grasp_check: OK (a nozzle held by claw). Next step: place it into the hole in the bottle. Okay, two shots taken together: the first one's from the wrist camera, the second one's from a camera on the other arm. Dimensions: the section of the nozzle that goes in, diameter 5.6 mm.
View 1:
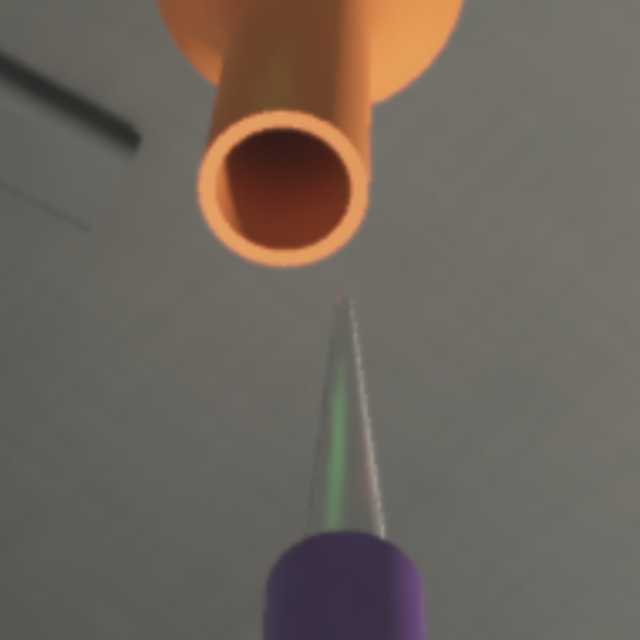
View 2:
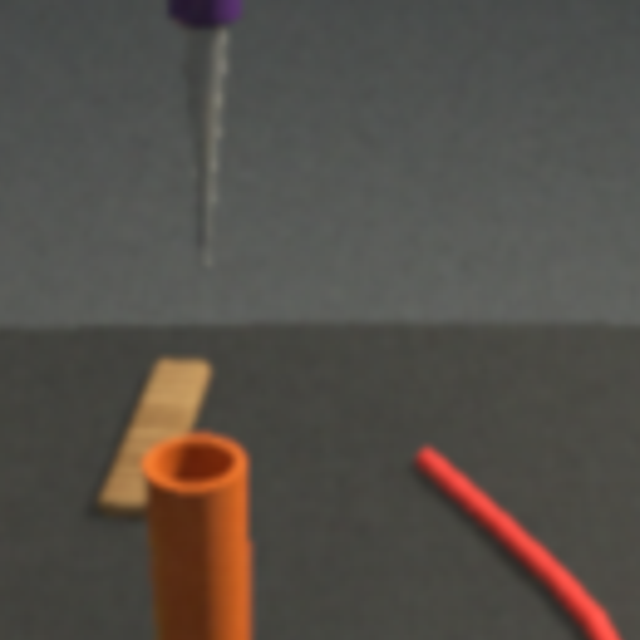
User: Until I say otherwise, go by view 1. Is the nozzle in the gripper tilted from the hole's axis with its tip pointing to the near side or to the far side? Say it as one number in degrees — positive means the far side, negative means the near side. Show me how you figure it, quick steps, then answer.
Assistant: Tip at (343, 301)
30 mm back along its center line: (344, 544)
If it were straight, that would be at (333, 529)
The difference has a component of 14.6 px to the far side
At about 14.1 px/mm, that's 14.6 / 14.1 = 1.0 mm
Its rear end leans asin(1.0 / 30) = 2° that way, so its tip points to the near side
Answer: -2
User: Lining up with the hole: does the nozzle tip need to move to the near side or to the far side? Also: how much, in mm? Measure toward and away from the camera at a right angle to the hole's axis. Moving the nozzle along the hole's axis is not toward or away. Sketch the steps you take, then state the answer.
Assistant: View 1: tip at (343, 301), hole at (283, 189)
View 2: tip at (203, 266), hole at (194, 462)
Let g be the gap along the axis, d the offset away from view 1's camera, and s the offset to the right in view 1
s ≈ 5.5 mm
In view 1 it looks 7.7 mm out along the axis: 0.42 g + 0.91 d - 0.03 s = 7.7
In view 2 it looks 26.2 mm out along the axis: 0.85 g - 0.43 d + 0.3 s = 26.2
Solving: g = 27.0 mm, d = -3.8 mm
Answer: far side, 3.8 mm
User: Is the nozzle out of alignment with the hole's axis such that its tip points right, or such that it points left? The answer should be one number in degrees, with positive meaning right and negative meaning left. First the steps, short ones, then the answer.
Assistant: Tip at (343, 301)
30 mm back along its center line: (344, 544)
If it were straight, that would be at (333, 529)
The difference has a component of 12.2 px right
At about 16.41 px/mm, that's 12.2 / 16.41 = 0.7 mm
Its rear end leans asin(0.7 / 30) = 1° that way, so its tip points left
Answer: -1
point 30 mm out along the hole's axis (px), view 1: (263, 361)
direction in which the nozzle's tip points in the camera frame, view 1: [-0.01, -0.38, 0.92]
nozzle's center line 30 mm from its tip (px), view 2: (204, 52)
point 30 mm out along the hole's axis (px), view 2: (185, 265)
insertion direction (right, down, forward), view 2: [0.05, 0.84, 0.54]
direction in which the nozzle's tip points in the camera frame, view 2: [0.01, 0.83, 0.56]
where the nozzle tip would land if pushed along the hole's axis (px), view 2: (210, 438)
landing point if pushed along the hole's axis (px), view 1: (350, 154)
